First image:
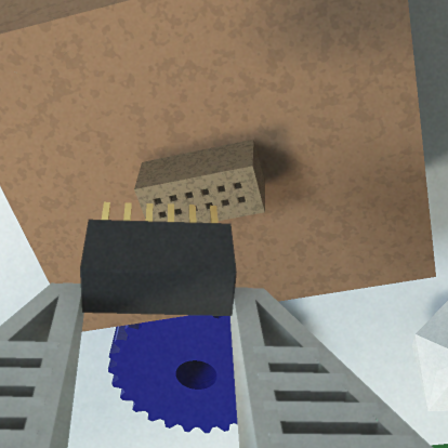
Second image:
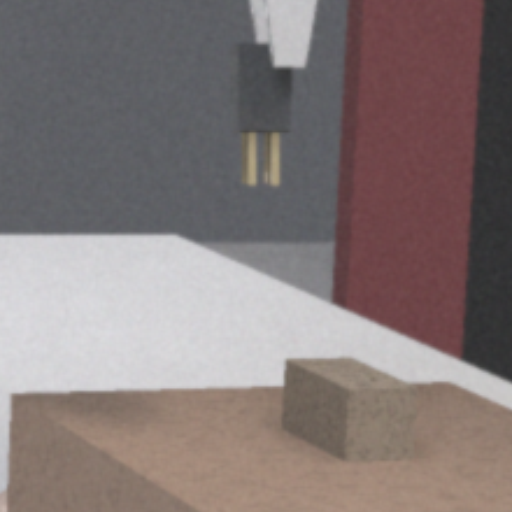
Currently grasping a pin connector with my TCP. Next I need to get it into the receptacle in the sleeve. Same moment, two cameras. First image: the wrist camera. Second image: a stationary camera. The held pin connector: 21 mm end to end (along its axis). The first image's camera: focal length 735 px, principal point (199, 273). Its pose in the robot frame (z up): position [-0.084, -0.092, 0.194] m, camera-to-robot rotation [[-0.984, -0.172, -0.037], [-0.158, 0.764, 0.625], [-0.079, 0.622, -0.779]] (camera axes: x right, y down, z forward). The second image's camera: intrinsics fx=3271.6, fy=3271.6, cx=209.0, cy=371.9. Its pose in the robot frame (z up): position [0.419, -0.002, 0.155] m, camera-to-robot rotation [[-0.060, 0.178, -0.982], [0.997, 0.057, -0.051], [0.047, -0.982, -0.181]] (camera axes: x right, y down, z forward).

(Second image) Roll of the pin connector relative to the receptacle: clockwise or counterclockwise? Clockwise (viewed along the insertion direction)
clockwise

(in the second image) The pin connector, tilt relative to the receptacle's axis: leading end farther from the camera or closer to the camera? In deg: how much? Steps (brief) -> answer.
If it were straight, the pin connector would be seen about 83° from end-on
It's seen about 89° from end-on
Its back end leans 89 - 83 = 6° farther from the camera, so its leading end points closer to the camera
=> closer, 6°

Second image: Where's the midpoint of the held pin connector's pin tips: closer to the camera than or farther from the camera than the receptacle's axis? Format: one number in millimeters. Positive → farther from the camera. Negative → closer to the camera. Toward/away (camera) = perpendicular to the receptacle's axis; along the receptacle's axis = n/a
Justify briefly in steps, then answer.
The second image: leading end at (260, 183), receptacle at (350, 373)
The first image: leading end at (160, 215), receptacle at (199, 201)
Let g be the gap along the axis, d the offset away from the second image's camera, and s the offset to the right in the second image
s ≈ -15.5 mm
In the second image it looks 28.3 mm out along the axis: 0.98 g + 0.18 d = 28.3
In the first image it looks -6.2 mm across the axis (right is positive): 1.0 d - 0.02 s = -6.2
Solving: g = 30.1 mm, d = -6.5 mm
=> -6.5

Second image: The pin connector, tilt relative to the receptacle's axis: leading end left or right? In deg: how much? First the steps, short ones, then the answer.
Leading end at (260, 183)
20 mm back along its center line: (260, 52)
If it were straight, that would be at (266, 53)
The difference has a component of 6.6 px left
At about 6.54 px/mm, that's 6.6 / 6.54 = 1.0 mm
Its back end leans asin(1.0 / 20) = 3° that way, so its leading end points right
=> right, 3°
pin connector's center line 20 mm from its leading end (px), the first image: (158, 288)
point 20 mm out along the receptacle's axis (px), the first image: (191, 258)
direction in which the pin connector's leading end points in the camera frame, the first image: [-0.03, -0.59, 0.80]
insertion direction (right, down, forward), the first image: [0.08, -0.62, 0.78]
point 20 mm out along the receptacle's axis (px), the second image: (357, 247)
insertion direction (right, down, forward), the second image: [-0.05, 0.98, 0.18]
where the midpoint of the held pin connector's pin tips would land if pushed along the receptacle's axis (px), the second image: (250, 375)
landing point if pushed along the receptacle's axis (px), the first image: (178, 130)
